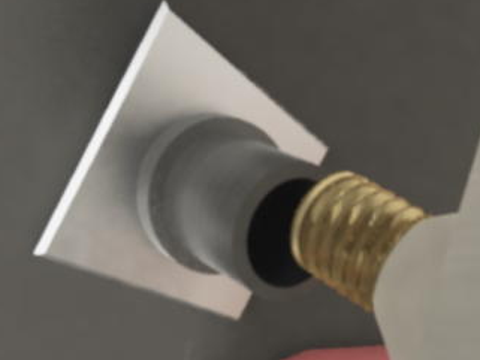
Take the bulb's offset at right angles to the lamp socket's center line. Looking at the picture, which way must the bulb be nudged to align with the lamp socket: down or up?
Down
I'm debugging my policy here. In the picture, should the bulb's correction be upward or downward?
Downward
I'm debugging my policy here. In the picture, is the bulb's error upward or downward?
Upward
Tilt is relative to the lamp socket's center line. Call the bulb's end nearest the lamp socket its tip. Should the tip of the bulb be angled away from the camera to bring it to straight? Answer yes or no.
yes
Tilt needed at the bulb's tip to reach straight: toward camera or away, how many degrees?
Away, 8°
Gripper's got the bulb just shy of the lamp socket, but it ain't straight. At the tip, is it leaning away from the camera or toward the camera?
Toward
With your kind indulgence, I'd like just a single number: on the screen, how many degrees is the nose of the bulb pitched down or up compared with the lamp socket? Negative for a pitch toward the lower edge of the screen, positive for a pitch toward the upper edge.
+5°
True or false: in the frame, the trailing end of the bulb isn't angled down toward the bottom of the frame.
False
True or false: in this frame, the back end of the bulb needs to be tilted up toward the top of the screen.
True
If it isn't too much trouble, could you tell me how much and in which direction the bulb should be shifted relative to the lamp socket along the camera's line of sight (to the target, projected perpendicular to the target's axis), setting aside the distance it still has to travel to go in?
2 mm toward the camera
